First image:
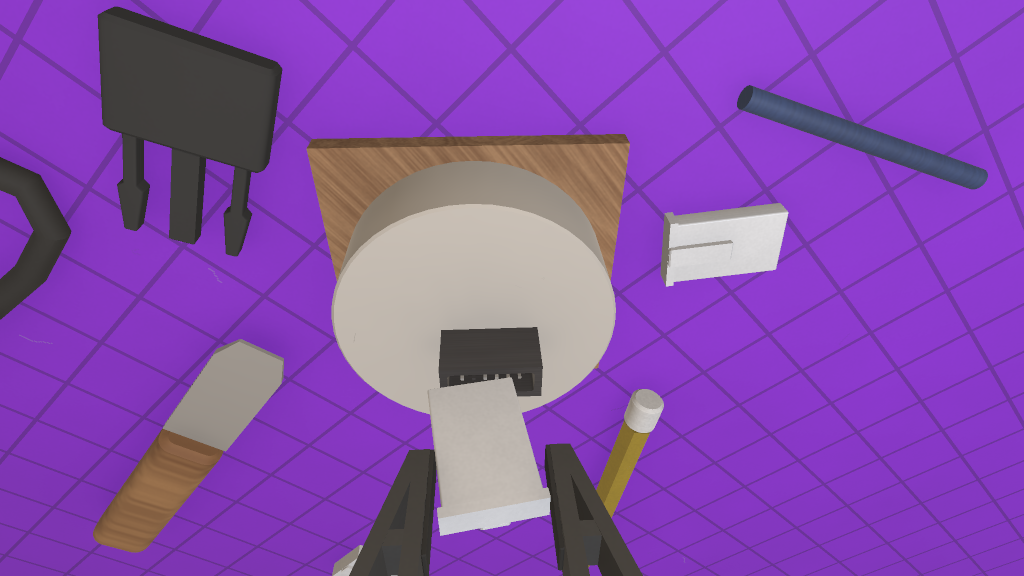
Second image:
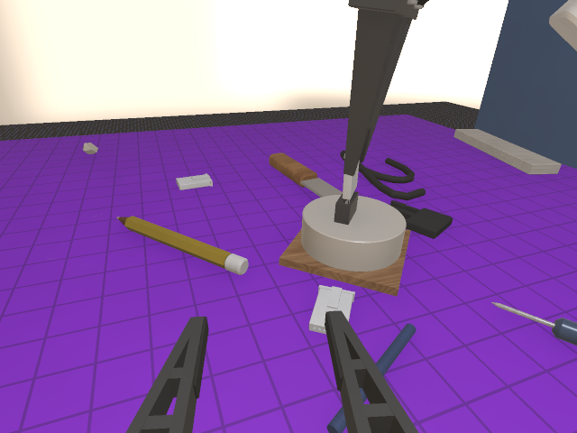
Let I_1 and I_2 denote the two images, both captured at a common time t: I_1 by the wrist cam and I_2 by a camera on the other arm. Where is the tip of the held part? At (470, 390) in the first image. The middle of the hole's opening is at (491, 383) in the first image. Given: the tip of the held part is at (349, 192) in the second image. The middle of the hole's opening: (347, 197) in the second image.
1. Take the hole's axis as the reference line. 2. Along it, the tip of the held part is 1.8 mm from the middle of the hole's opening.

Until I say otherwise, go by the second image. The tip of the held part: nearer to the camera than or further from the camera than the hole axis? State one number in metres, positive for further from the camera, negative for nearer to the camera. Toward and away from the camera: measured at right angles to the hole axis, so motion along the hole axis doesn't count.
0.0044
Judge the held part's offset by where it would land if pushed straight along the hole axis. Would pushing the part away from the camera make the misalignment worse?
Yes
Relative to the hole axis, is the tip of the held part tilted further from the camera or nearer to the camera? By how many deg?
9° further
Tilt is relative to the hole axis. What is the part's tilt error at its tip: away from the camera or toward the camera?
The tip is off by 9° away from the camera.
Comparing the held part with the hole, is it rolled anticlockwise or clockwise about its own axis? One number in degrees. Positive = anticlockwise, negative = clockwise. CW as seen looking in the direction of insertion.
0
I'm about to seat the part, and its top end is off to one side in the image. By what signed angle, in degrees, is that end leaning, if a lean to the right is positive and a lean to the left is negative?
-2°
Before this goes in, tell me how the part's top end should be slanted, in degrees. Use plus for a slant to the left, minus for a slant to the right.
-2°
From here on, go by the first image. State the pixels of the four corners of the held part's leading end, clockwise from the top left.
(427, 388), (511, 376), (511, 391), (429, 404)
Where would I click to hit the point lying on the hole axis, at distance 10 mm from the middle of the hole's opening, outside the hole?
(492, 420)
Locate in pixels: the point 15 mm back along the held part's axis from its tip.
(481, 448)
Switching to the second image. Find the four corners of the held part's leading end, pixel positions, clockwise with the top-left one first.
(349, 184), (357, 185), (350, 200), (342, 198)
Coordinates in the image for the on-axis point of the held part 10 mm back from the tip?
(350, 178)
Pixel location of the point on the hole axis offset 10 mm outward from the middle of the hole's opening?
(349, 182)
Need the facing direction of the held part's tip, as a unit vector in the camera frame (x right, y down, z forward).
[0.04, 0.82, 0.57]
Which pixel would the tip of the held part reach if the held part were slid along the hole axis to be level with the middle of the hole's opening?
(349, 194)
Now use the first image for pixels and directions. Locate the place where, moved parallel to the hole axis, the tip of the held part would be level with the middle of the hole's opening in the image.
(470, 384)
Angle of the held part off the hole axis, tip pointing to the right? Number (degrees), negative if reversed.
-9
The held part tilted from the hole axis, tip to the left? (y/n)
Yes
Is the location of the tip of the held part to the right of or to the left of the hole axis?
Left
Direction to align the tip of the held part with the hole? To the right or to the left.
Right
